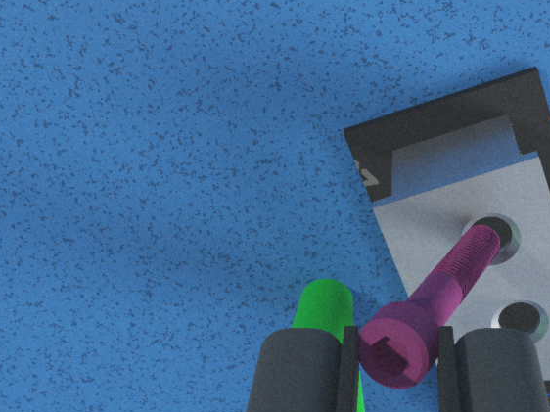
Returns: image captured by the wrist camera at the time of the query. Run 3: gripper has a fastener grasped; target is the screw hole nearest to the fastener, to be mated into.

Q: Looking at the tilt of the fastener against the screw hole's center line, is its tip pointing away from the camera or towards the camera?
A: Away

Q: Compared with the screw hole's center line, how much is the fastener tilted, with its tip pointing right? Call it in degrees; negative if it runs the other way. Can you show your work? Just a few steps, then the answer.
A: Tip at (482, 241)
50 mm back along its center line: (393, 352)
If it were straight, that would be at (510, 401)
The difference has a component of 106.3 px left
At about 6.33 px/mm, that's 106.3 / 6.33 = 16.8 mm
Its tail end leans asin(16.8 / 50) = 20° that way, so its tip points right
=> 20

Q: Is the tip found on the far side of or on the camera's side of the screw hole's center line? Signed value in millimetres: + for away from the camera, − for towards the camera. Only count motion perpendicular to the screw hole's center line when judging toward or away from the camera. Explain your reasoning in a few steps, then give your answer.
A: Tip at (482, 241), screw hole at (490, 239)
Gap along the axis ≈ 1.6 mm
Pushed straight in, it lands at (481, 238)
Its miss has a component of 3.2 px towards the camera
Scale that way ≈ 4.11 px/mm
Offset = 3.2 / 4.11 = 0.8 mm
=> -0.8

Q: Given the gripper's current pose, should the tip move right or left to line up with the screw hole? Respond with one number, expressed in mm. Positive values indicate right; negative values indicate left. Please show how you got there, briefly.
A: Tip at (482, 241), screw hole at (490, 239)
Gap along the axis ≈ 1.6 mm
Pushed straight in, it lands at (481, 238)
Its miss has a component of 8.3 px left
Scale that way ≈ 4.77 px/mm
Offset = 8.3 / 4.77 = 1.7 mm
=> 1.7

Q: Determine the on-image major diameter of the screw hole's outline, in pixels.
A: 45

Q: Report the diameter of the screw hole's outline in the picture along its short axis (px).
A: 38

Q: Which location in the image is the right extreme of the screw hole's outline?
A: (512, 235)

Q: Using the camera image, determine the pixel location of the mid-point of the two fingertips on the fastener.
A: (398, 350)

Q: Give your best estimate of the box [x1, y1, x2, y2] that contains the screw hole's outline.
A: [468, 220, 512, 258]

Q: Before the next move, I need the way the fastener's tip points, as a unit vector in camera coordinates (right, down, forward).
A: [0.37, -0.29, 0.88]
